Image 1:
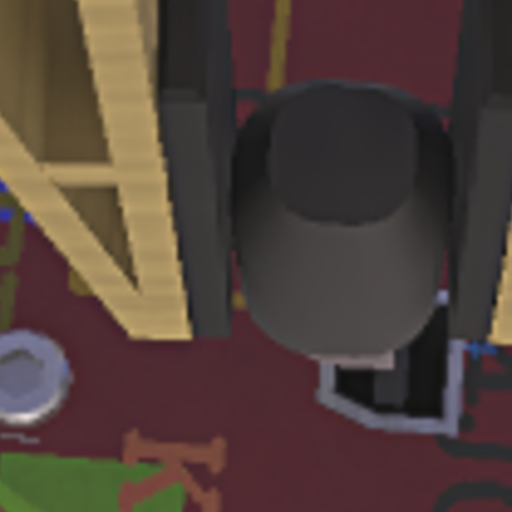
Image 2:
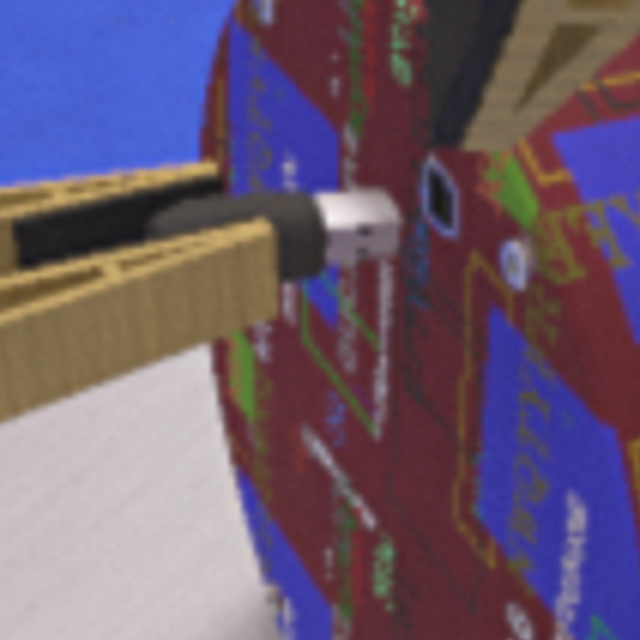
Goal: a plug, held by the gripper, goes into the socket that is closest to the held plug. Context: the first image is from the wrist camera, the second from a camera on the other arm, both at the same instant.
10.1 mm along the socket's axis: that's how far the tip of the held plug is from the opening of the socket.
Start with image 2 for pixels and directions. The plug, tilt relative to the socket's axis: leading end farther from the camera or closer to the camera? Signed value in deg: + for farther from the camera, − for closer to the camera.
3
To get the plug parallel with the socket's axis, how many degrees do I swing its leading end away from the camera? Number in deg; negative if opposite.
-3
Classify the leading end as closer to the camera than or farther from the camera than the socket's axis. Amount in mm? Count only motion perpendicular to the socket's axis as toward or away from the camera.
3.0 mm closer
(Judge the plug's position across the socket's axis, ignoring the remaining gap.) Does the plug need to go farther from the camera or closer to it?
Farther from the camera, by 3.0 mm.
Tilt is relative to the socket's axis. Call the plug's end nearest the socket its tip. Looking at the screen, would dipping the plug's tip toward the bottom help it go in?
No
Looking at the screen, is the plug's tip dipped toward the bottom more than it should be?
Yes
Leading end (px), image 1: x=341, y=306
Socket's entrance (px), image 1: x=392, y=357
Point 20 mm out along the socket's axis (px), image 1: x=400, y=257
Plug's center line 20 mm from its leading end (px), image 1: x=342, y=229
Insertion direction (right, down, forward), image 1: [-0.04, 0.30, 0.95]
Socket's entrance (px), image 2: x=441, y=199
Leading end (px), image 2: x=389, y=225
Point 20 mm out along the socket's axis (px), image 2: x=314, y=227
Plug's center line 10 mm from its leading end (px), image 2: x=324, y=232
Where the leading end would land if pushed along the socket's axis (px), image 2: x=452, y=211
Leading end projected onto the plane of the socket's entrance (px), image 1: x=340, y=354
